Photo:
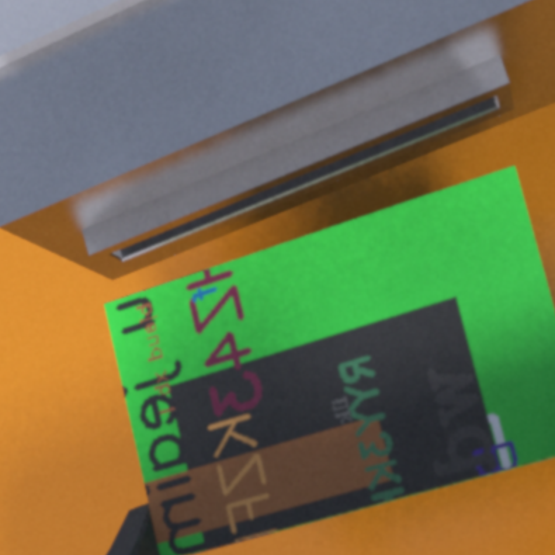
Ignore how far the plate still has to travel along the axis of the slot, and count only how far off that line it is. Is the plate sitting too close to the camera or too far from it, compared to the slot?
Too close
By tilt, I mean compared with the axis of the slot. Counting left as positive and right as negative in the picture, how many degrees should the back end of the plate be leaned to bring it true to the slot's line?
-3°
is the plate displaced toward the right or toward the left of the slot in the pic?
toward the left
